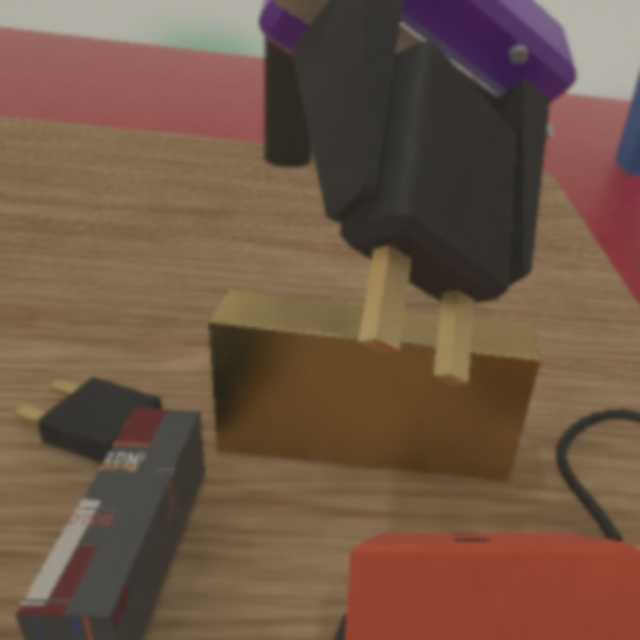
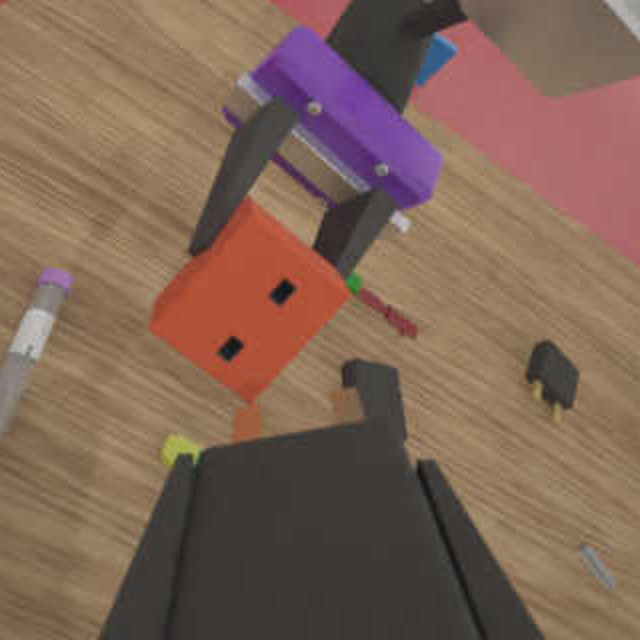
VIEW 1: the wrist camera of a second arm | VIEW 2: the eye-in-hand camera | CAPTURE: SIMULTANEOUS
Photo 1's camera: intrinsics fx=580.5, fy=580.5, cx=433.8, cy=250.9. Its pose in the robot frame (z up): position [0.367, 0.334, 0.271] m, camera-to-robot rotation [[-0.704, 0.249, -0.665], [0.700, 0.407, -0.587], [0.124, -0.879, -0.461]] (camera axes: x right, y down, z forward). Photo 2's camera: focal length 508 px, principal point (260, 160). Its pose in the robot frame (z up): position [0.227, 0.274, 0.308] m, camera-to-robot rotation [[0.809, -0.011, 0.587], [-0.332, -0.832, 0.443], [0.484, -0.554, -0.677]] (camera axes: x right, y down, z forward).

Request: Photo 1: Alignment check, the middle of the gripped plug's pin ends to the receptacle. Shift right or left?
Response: Right
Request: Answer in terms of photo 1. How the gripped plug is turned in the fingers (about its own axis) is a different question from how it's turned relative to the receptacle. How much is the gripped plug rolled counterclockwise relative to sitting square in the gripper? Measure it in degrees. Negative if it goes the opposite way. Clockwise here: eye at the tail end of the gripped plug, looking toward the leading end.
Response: 12
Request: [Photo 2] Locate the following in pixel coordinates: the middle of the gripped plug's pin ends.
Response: (296, 404)
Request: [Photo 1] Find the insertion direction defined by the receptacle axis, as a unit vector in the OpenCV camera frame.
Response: [0.00, 0.91, -0.41]
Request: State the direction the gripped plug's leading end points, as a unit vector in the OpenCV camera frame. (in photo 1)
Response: [-0.10, 0.89, -0.45]
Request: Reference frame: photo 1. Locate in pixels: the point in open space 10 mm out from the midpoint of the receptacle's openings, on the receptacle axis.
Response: (466, 473)
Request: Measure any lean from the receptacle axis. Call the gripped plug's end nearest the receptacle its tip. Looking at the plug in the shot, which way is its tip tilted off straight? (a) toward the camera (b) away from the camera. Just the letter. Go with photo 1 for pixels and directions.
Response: a
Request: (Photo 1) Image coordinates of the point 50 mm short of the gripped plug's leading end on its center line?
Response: (442, 151)
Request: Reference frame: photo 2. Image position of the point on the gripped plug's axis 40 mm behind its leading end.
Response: (311, 566)
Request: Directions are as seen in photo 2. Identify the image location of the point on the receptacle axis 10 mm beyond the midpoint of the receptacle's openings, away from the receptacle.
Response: (259, 339)
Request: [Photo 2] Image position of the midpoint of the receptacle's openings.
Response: (256, 321)
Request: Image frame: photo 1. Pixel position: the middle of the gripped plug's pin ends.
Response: (417, 365)
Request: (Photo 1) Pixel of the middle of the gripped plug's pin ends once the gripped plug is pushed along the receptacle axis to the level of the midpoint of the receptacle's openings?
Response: (415, 536)
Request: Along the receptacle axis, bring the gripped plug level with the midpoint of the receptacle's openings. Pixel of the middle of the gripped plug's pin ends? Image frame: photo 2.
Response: (279, 339)
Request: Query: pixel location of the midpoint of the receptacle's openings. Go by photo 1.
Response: (467, 536)
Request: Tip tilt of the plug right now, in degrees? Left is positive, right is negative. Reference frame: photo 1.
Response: +6°
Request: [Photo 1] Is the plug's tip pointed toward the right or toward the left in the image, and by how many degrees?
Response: Toward the left, 6°
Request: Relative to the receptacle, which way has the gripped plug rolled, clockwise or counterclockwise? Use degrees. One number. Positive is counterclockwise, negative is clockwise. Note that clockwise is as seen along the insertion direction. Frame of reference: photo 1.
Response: -37
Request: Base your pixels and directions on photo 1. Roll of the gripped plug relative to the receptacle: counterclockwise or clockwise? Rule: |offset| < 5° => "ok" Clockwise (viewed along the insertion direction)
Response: Clockwise
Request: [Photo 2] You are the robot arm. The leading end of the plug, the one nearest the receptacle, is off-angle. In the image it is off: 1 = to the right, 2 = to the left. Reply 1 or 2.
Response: 1
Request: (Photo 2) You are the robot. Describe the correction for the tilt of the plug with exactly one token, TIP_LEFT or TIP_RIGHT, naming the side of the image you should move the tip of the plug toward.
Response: TIP_LEFT
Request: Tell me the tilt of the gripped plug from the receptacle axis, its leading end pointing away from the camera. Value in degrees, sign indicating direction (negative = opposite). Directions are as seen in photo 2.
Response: 3
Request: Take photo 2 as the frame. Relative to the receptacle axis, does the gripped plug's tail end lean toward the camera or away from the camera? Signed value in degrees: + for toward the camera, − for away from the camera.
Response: 3
